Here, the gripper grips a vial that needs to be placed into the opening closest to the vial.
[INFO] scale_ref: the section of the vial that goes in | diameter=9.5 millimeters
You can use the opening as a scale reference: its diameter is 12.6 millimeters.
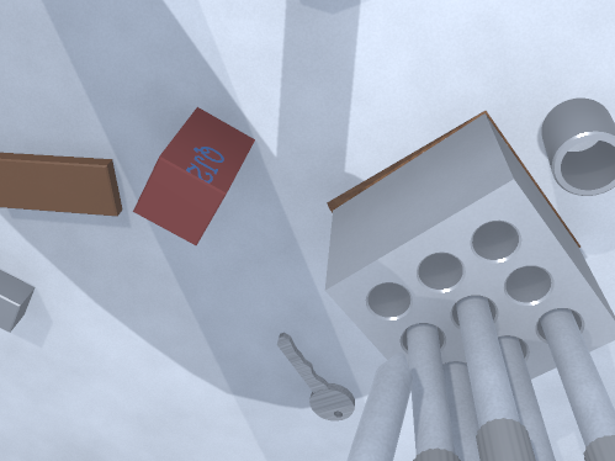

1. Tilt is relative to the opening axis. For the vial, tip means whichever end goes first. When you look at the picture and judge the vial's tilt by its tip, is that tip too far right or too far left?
The tip is too far right.

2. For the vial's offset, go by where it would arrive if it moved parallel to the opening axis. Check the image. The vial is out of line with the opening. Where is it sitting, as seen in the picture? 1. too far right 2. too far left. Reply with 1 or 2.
1

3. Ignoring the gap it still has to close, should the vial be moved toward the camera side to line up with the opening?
Yes

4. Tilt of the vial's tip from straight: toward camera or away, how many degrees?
Away, 2.1°

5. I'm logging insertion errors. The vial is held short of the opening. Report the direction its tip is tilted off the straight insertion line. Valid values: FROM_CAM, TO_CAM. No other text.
FROM_CAM
